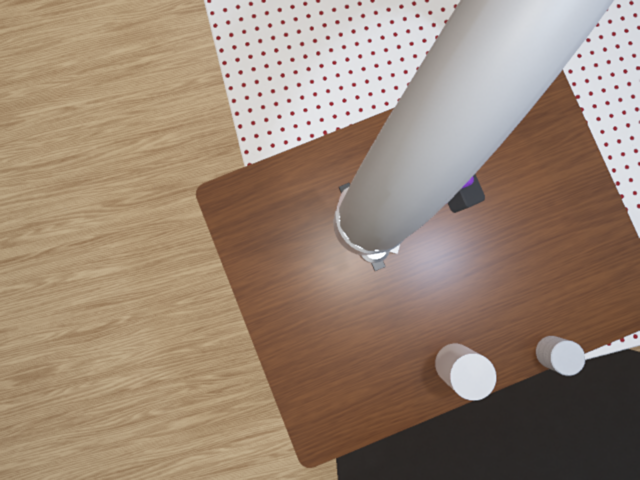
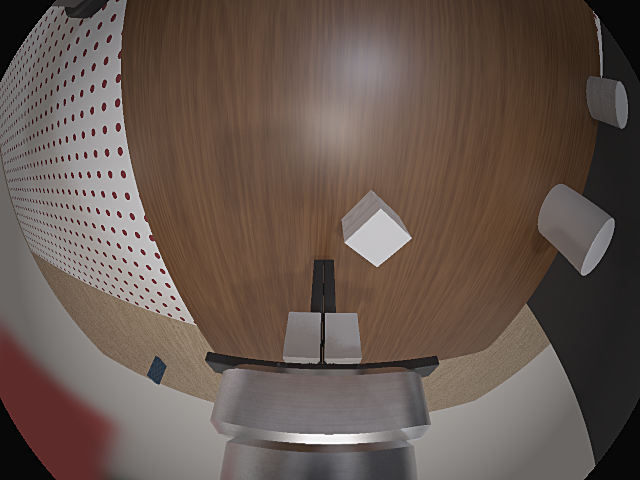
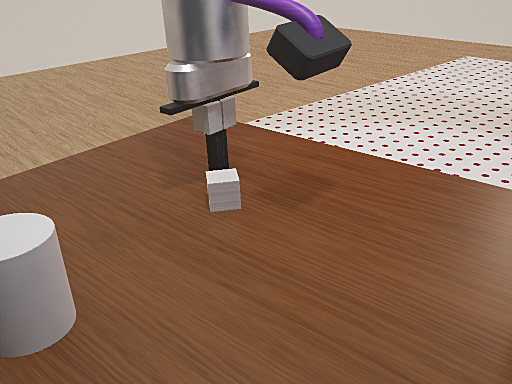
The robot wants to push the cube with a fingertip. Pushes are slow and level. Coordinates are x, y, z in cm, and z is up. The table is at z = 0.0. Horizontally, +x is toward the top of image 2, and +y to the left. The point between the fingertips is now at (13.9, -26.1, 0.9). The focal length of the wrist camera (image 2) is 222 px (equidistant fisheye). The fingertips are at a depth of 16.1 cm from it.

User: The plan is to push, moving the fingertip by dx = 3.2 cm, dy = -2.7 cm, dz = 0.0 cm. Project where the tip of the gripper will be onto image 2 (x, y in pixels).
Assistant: (364, 231)

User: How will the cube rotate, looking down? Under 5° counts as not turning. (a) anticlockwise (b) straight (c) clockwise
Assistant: b
